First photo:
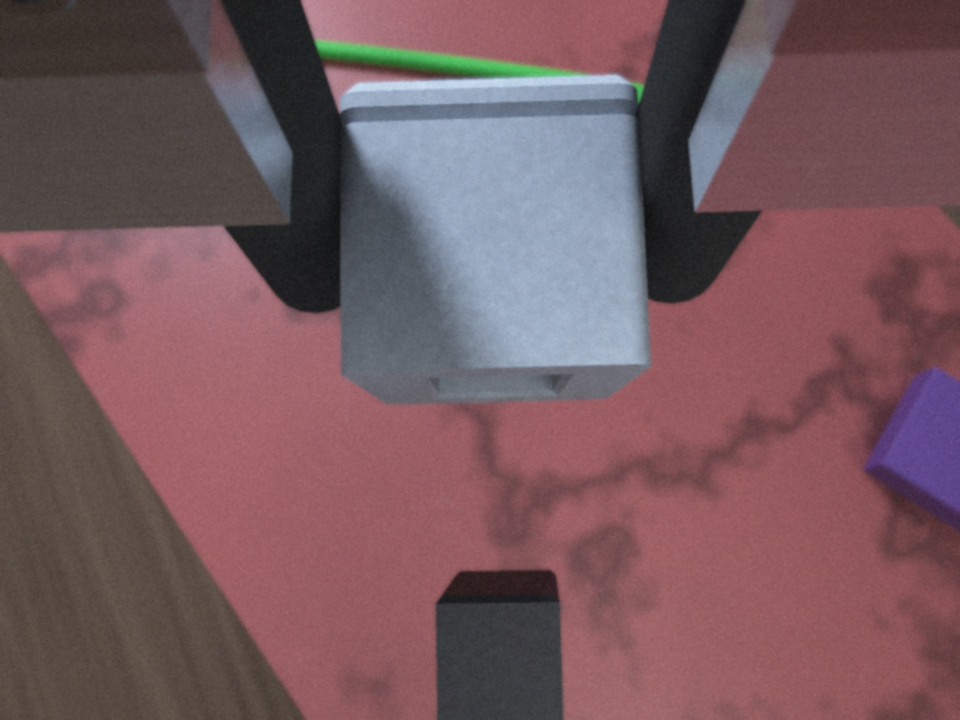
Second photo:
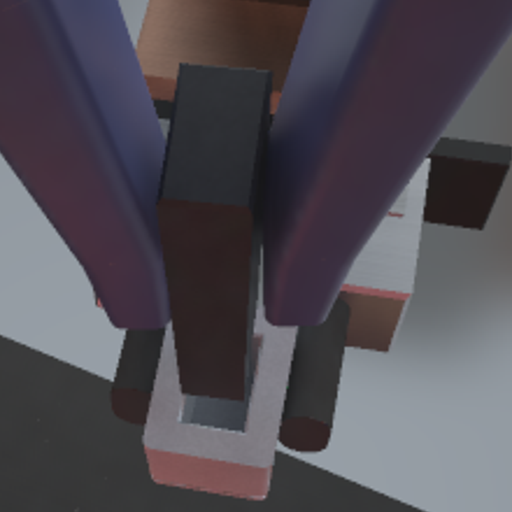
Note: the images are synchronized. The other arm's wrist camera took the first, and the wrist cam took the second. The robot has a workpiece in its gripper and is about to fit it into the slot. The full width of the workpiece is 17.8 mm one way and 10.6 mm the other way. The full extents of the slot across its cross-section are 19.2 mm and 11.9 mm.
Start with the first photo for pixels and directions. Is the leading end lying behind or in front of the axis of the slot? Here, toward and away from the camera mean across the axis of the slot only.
behind
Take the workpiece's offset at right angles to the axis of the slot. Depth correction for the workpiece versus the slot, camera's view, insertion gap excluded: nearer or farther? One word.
nearer
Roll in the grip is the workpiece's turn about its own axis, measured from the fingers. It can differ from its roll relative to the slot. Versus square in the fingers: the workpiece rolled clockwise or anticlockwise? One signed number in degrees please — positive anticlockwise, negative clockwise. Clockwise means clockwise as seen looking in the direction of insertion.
-8.2
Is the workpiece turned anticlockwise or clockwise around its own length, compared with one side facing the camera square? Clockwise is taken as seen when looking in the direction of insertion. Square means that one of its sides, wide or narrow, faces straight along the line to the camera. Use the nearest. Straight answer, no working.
anticlockwise
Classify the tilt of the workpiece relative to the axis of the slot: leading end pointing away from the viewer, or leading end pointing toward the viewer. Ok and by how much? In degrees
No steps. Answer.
toward, 1.4°
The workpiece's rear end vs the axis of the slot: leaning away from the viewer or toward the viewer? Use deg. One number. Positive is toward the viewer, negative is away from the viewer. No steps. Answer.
-1.4
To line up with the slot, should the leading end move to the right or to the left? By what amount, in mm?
left, 0.1 mm
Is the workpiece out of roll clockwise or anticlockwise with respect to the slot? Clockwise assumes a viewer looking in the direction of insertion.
anticlockwise
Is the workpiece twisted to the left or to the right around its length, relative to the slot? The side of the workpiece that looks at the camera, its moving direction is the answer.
left
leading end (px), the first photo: (501,581)
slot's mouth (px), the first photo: (495,388)
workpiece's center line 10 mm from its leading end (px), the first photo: (504,690)
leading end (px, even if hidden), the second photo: (219,349)
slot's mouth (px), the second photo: (221,378)
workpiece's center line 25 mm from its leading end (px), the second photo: (218,281)
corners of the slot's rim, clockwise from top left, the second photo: (199,327), (261,336), (244,431), (180,421)
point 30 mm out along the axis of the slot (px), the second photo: (221,305)
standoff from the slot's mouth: 18.1 mm
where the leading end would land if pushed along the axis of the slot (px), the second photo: (219,389)
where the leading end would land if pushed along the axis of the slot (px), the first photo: (496,390)
